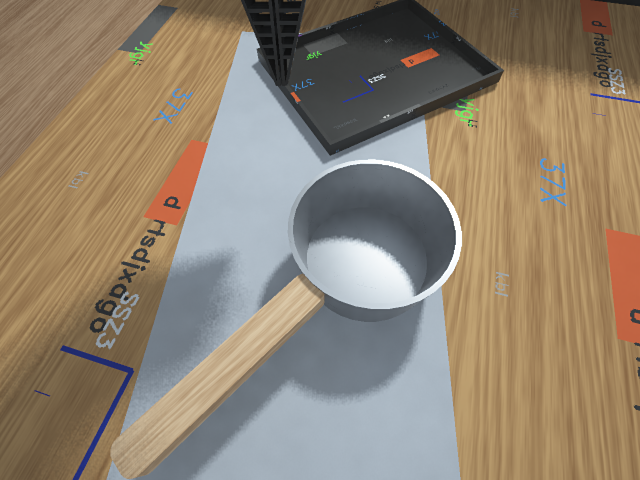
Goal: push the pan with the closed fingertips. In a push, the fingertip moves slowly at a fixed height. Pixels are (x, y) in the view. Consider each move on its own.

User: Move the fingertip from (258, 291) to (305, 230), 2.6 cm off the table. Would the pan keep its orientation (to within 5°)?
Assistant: No

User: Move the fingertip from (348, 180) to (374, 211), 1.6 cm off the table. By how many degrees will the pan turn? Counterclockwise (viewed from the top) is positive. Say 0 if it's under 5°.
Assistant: -15

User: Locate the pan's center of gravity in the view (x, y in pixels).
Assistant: (358, 257)

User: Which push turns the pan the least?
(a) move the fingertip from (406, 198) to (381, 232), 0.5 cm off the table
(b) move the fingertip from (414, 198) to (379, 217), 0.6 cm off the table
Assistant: (a)

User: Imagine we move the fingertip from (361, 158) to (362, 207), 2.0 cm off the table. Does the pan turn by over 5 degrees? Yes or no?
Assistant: No

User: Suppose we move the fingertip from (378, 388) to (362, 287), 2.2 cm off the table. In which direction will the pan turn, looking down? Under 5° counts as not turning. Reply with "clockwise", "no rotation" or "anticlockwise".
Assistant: no rotation
